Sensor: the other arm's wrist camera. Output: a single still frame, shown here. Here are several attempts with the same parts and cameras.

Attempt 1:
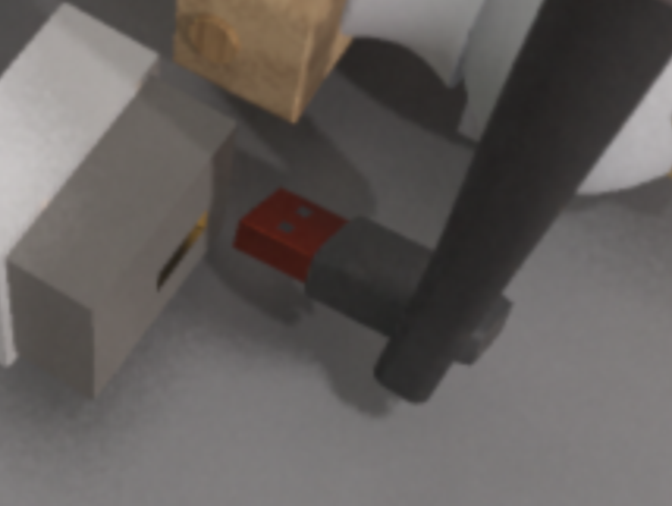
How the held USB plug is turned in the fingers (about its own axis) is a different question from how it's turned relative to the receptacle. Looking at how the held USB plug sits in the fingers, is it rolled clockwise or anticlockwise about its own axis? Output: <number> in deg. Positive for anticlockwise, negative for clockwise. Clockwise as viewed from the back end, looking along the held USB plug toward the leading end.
-23

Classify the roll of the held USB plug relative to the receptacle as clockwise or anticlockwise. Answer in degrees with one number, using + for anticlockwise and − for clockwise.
-23

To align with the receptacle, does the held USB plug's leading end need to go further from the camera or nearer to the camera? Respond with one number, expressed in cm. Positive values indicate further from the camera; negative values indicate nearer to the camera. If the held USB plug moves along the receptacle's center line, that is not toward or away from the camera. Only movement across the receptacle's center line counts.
-0.5

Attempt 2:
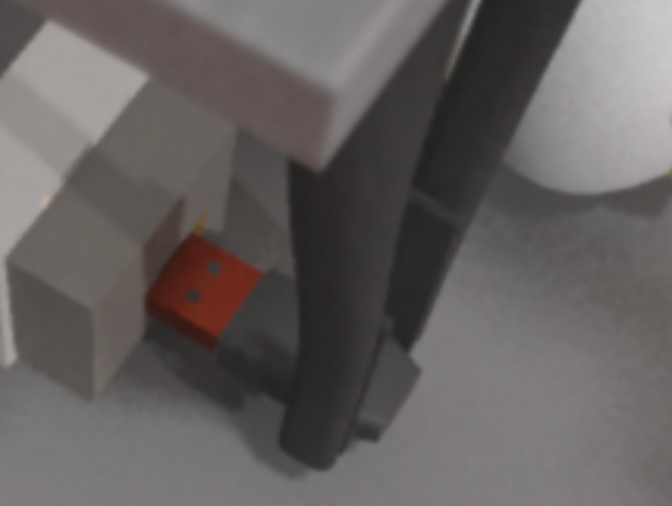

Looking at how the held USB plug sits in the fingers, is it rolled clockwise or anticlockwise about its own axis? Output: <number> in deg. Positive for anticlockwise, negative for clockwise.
0

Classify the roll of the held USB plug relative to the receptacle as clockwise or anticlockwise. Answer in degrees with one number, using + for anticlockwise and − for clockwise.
0

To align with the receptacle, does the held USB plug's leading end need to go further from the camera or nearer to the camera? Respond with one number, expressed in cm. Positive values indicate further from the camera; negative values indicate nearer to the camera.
0.2

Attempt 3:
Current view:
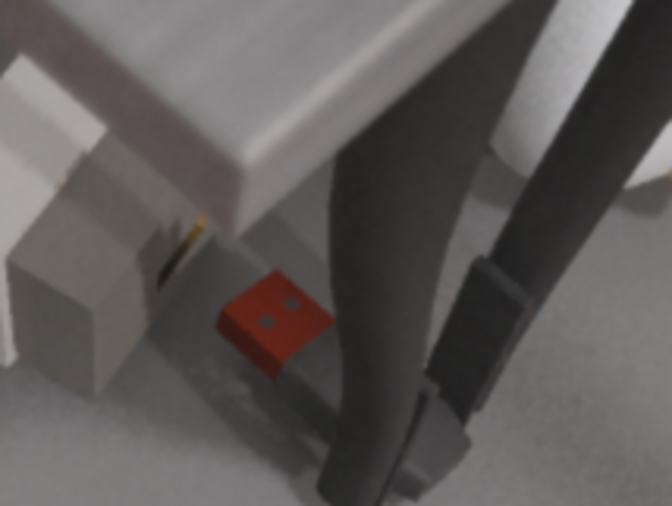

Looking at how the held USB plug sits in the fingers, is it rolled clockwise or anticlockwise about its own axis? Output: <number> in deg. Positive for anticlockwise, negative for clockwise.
-14

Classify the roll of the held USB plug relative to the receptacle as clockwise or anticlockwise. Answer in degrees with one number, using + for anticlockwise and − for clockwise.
-14

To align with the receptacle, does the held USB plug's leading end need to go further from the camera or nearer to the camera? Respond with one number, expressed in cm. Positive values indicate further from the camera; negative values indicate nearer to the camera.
-0.2

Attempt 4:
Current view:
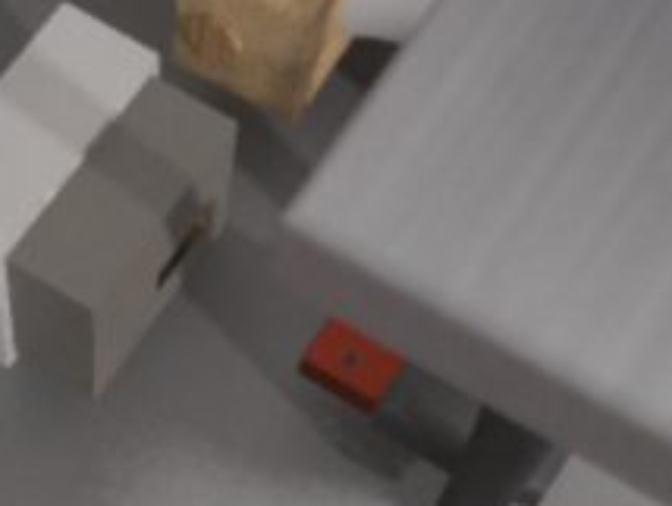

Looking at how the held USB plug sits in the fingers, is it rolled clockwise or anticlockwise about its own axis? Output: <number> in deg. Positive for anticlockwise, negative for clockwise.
-3

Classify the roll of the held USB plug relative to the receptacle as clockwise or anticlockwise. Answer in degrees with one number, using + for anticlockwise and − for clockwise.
0

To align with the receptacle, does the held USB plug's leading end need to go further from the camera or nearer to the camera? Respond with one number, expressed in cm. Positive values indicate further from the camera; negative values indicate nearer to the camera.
0.0

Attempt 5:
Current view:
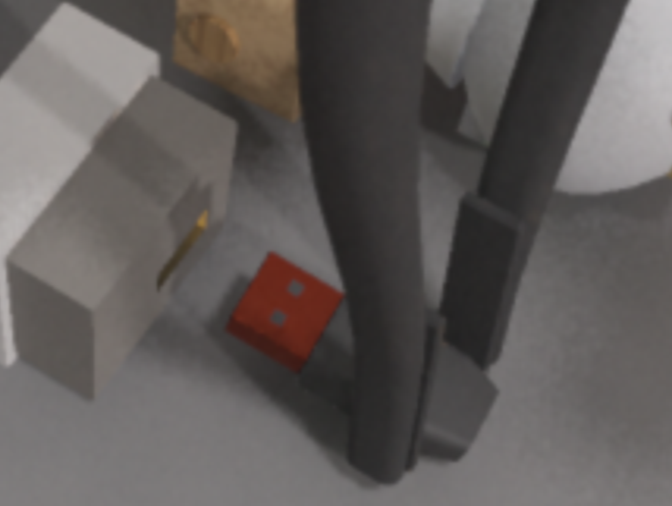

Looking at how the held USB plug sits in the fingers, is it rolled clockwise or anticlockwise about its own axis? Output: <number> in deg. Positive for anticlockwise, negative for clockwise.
-1

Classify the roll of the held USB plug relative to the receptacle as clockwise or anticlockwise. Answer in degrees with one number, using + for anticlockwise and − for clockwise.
-2

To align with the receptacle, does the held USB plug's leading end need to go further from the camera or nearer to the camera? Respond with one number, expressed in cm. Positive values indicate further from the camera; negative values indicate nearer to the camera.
0.0
